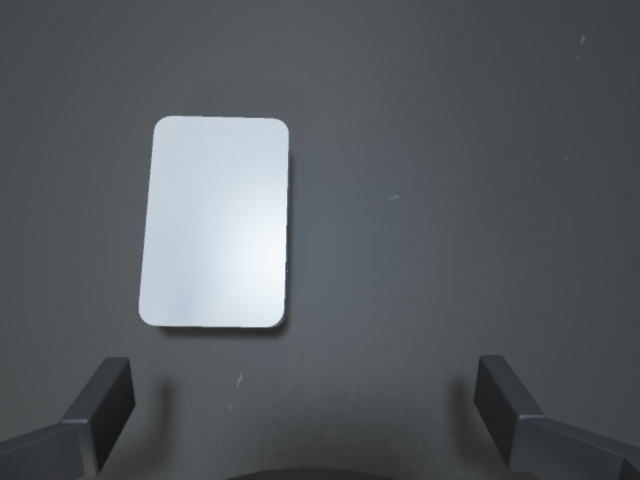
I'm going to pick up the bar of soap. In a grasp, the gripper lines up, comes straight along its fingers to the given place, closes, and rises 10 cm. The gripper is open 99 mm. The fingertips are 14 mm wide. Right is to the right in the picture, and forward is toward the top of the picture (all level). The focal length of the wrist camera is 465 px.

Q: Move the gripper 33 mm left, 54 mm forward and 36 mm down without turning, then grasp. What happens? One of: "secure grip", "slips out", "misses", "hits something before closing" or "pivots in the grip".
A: secure grip

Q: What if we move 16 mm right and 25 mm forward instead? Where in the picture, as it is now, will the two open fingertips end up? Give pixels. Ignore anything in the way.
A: (194, 294) and (523, 294)

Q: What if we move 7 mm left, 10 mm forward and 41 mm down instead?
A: (156, 343) and (418, 342)

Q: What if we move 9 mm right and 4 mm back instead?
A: (163, 394) and (506, 391)

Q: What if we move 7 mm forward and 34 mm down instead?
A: (168, 351) and (441, 350)
